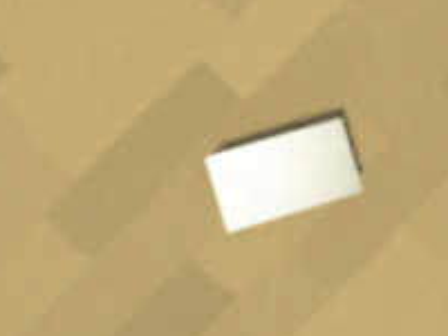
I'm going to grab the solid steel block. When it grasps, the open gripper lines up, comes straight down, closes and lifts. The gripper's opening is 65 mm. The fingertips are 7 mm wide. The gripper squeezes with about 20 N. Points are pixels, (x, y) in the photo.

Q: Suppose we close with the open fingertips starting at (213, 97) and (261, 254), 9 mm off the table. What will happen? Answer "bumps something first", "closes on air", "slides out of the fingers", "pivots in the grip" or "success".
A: success
